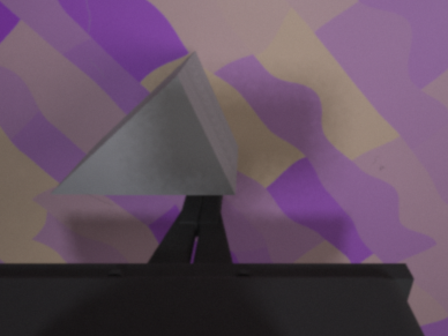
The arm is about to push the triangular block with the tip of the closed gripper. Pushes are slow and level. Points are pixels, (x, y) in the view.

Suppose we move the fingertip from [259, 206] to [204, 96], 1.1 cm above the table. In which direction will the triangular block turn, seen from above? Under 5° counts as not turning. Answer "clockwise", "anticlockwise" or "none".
anticlockwise
